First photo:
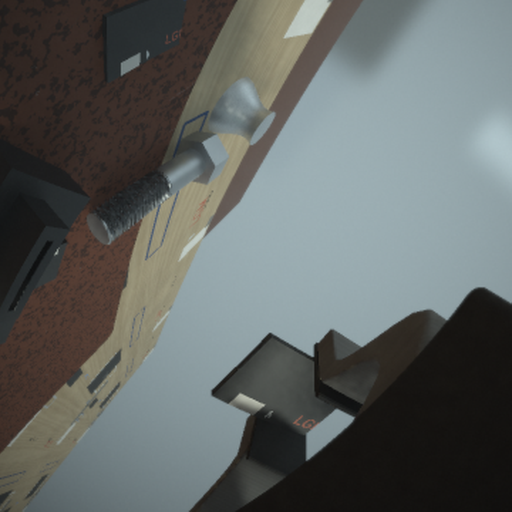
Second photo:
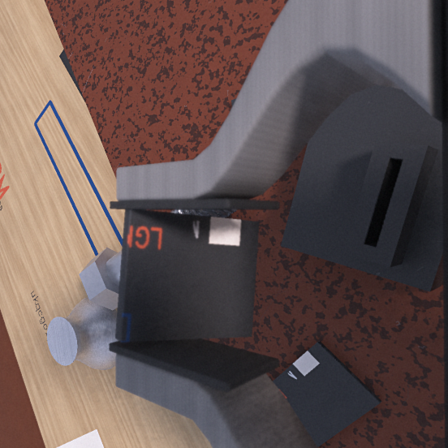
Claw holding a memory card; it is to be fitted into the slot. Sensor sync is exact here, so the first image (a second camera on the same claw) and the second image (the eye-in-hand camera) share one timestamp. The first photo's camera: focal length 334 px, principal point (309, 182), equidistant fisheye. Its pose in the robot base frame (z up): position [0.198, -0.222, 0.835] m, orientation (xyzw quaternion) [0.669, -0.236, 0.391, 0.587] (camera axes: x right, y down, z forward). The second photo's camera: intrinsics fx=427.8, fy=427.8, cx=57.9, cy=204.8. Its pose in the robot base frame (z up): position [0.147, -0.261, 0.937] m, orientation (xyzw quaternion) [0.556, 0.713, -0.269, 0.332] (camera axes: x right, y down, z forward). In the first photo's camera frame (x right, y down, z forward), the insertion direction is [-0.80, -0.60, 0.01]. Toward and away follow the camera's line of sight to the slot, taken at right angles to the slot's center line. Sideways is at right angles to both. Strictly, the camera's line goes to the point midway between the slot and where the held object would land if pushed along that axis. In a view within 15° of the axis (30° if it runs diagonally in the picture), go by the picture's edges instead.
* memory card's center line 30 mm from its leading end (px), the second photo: (131, 274)

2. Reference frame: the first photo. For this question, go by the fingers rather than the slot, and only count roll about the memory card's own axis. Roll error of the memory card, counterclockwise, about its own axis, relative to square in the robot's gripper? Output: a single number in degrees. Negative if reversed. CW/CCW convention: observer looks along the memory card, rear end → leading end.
-0.6

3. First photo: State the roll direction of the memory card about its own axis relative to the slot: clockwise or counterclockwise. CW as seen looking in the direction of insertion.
counterclockwise
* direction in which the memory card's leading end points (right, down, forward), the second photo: [0.92, 0.09, 0.39]
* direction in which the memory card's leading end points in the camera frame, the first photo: [-0.72, -0.64, -0.27]

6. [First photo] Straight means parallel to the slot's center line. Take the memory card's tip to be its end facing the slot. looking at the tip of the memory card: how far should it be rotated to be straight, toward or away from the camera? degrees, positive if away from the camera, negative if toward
+15.5°
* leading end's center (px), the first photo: (238, 365)

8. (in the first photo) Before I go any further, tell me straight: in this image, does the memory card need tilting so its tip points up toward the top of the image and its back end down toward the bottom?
Yes

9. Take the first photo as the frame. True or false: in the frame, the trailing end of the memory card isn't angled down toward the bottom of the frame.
True
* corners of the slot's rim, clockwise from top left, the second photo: (389, 157), (402, 159), (375, 247), (364, 244)
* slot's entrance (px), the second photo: (382, 202)
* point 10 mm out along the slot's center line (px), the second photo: (371, 202)
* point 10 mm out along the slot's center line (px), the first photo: (52, 305)
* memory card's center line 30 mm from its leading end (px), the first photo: (326, 408)
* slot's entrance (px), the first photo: (28, 277)
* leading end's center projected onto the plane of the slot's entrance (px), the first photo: (72, 224)
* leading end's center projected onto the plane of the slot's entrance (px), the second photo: (343, 260)
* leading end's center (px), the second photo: (252, 278)
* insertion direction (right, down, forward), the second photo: [0.77, 0.01, 0.63]

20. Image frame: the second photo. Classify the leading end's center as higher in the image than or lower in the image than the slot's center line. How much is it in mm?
lower, 15.4 mm

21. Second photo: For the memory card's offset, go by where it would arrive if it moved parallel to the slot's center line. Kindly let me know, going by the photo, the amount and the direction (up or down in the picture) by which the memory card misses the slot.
Down, 15.4 mm

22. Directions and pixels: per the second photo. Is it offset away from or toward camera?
Away

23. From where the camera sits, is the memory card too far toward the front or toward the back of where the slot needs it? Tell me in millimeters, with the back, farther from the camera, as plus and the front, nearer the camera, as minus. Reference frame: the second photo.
+11.7 mm
